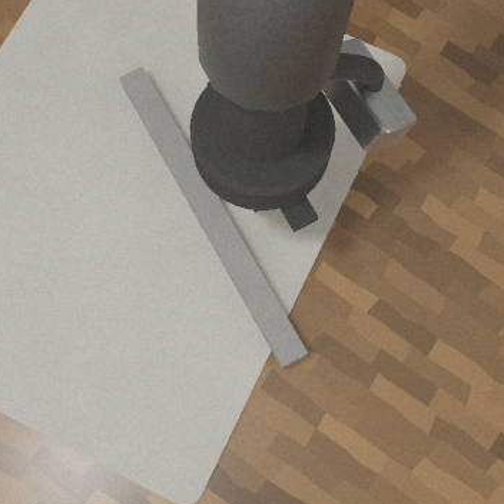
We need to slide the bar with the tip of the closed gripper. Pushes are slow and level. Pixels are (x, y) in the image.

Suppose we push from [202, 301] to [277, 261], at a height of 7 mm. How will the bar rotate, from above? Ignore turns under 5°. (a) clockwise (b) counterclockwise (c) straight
b
